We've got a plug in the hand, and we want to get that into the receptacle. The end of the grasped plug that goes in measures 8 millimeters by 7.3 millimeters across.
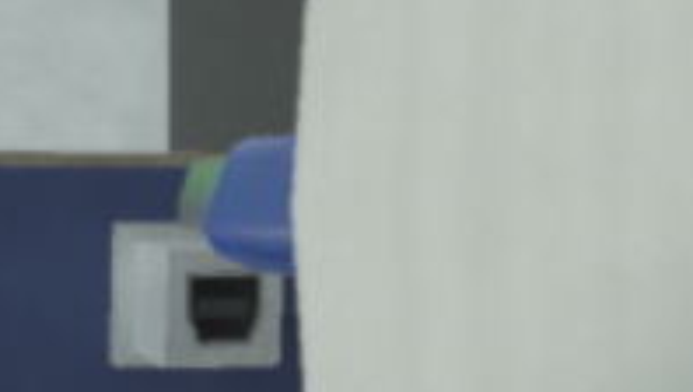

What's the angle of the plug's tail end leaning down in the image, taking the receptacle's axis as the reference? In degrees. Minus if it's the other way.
-5
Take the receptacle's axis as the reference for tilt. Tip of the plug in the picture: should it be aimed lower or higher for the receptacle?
higher
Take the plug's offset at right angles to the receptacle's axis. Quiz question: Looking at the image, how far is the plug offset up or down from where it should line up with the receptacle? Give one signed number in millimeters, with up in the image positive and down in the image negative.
+10.8 mm
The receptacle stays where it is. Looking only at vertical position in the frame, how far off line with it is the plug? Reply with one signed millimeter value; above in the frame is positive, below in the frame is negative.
+10.8 mm
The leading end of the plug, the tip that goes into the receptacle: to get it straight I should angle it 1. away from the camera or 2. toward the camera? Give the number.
1
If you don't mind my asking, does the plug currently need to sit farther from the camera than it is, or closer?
farther
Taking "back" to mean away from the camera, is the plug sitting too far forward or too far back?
too far forward
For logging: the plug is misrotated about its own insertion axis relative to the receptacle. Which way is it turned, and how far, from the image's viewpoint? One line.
clockwise 22 degrees
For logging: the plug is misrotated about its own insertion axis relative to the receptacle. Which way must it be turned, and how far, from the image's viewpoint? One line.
counterclockwise 22 degrees
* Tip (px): (211, 206)
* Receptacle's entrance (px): (224, 308)
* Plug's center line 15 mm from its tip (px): (271, 206)
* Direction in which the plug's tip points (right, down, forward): [-0.26, 0.00, 0.97]
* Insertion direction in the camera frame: [-0.20, -0.07, 0.98]
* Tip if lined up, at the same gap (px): (260, 322)
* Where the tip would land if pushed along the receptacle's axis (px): (178, 199)
